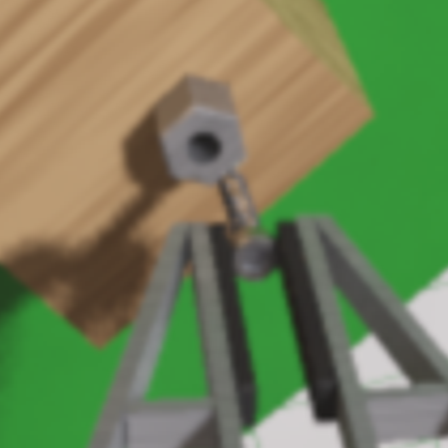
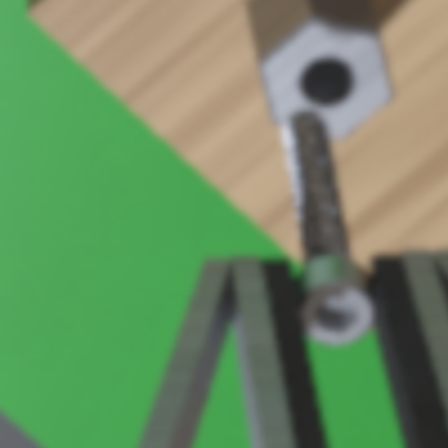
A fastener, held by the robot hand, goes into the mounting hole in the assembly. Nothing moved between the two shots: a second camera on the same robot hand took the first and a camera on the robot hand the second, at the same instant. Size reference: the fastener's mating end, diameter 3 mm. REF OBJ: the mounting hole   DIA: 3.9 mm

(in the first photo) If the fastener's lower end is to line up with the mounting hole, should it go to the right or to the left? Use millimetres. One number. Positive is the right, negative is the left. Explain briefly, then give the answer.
Tip at [231, 183], mounting hole at [203, 148]
Gap along the axis ≈ 7.6 mm
Pushed straight in, it lands at [224, 153]
Its miss has a component of 19.2 px to the right
Scale that way ≈ 9.38 px/mm
Offset = 19.2 / 9.38 = 2.0 mm
Answer: -2.0

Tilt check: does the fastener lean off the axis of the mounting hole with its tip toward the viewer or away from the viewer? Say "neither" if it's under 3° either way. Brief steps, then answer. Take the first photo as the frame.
Tip at [231, 183]
20 mm back along its center line: [255, 259]
If it were straight, that would be at [252, 274]
The difference has a component of 13.0 px toward the viewer
At about 9.49 px/mm, that's 13.0 / 9.49 = 1.4 mm
Its rear end leans asin(1.4 / 20) = 4° that way, so its tip points away from the viewer
Answer: away

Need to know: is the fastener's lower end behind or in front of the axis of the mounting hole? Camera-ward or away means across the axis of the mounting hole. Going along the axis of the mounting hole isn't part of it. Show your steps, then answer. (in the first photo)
The first photo: tip at [231, 183], mounting hole at [203, 148]
The second photo: tip at [305, 127], mounting hole at [327, 81]
Let g be the gap along the axis, d the offset away from the first photo's camera, and s the offset to the right in the first photo
s ≈ 2.1 mm
In the first photo it looks 4.1 mm out along the axis: 0.41 g + 0.91 d - 0.01 s = 4.1
In the second photo it looks 2.6 mm out along the axis: 0.48 g - 0.88 d - 0.02 s = 2.6
Solving: g = 7.6 mm, d = 1.1 mm
Answer: behind

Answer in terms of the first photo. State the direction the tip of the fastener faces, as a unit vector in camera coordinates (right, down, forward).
[0.01, -0.22, 0.97]

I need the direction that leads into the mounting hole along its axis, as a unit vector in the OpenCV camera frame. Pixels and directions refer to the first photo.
[0.02, -0.29, 0.96]

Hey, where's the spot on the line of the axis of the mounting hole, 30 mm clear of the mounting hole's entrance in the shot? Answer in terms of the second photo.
[386, 327]

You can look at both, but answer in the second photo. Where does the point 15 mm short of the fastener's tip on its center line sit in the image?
[328, 264]

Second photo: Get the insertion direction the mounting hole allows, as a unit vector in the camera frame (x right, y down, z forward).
[0.02, -0.38, 0.93]

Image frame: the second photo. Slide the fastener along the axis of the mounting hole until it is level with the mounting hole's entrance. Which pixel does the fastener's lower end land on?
[293, 73]

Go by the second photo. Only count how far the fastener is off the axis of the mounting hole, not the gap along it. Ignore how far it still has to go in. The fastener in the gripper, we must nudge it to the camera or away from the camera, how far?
Away from the camera, 1.2 mm.

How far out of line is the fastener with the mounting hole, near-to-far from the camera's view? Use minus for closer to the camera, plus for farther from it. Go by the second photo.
-1.2 mm

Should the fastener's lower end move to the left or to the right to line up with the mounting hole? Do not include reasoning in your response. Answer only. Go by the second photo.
right

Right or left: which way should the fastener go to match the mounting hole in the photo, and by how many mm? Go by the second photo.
Right, 2.0 mm
